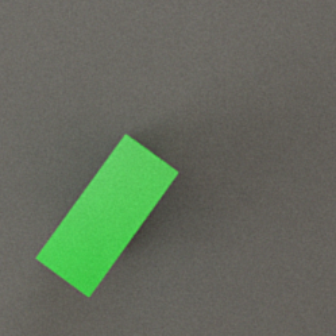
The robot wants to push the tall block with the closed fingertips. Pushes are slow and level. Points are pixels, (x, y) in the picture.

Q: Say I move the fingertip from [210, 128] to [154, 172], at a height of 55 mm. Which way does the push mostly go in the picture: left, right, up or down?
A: left

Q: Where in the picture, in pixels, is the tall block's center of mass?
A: [111, 204]

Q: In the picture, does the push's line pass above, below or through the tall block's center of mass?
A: Through it

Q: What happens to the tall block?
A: It slides along with almost no turn.
